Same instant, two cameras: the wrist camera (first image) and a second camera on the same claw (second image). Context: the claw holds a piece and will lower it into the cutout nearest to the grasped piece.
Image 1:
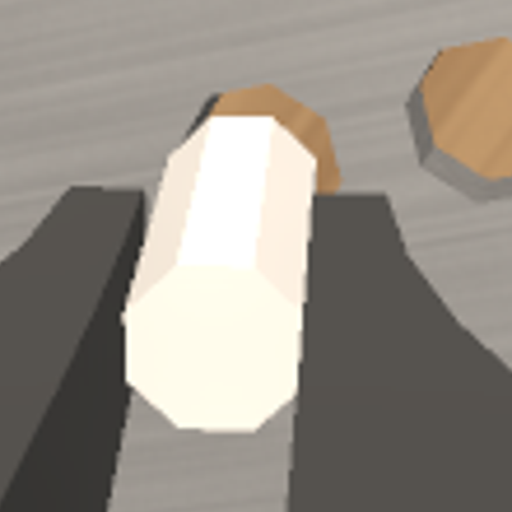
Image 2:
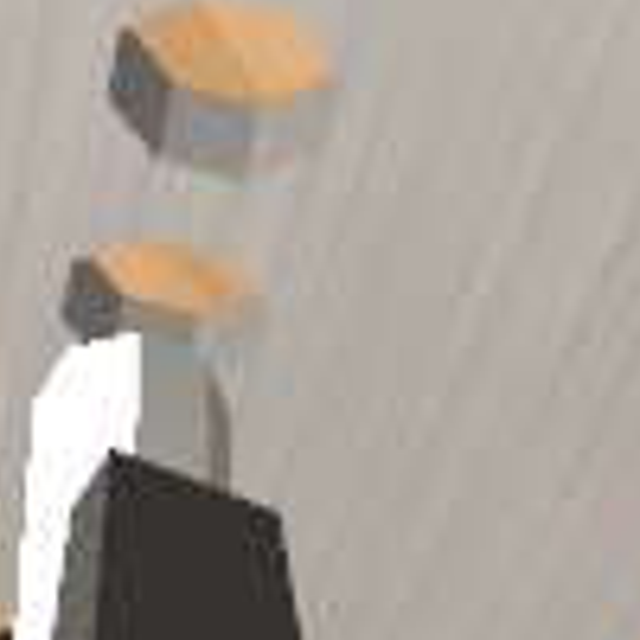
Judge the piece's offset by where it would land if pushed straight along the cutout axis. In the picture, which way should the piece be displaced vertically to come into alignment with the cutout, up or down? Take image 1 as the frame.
Down
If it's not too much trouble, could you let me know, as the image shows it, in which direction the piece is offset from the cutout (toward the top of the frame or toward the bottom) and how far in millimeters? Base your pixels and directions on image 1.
Toward the top of the frame, 0.9 mm
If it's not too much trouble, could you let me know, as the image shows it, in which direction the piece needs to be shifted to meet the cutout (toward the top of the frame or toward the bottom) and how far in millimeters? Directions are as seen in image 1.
Toward the bottom of the frame, 0.9 mm
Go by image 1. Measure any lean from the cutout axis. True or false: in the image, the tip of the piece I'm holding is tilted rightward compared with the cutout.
False
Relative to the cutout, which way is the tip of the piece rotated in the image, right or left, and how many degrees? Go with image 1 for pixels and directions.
Left, 12 degrees
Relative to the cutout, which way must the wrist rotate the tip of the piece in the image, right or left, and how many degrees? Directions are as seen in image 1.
Right, 12 degrees
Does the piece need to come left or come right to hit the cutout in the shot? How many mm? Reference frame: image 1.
Left, 1.1 mm
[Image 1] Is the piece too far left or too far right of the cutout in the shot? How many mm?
Right, 1.1 mm
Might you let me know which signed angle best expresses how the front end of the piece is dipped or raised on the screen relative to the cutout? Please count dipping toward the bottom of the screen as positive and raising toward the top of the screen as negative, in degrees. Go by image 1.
-3°
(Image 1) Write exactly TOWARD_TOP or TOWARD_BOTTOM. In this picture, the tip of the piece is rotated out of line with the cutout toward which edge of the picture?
TOWARD_TOP
